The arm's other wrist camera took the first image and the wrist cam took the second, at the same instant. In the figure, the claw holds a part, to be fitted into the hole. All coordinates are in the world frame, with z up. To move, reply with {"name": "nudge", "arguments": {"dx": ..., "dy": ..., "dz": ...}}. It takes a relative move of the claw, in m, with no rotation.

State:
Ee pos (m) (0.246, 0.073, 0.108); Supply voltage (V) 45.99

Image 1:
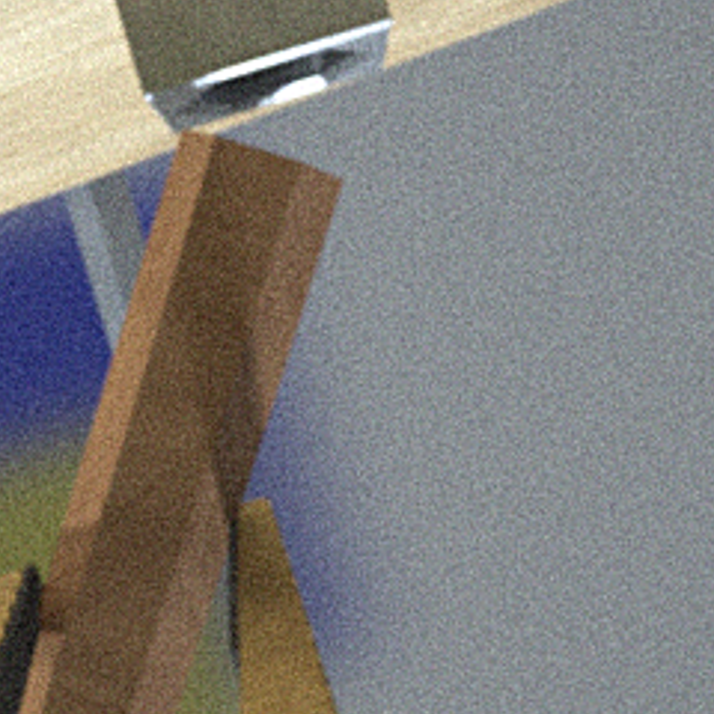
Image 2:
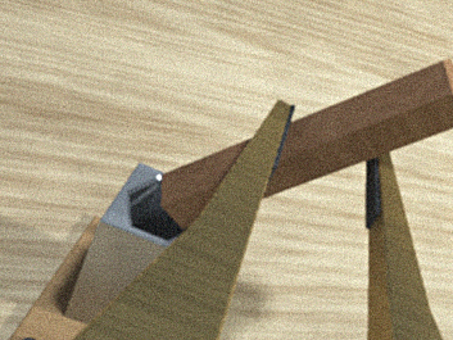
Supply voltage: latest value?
45.99 V

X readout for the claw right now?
0.246 m

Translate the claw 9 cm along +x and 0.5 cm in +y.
{"name": "nudge", "arguments": {"dx": 0.090, "dy": 0.005, "dz": 0.000}}
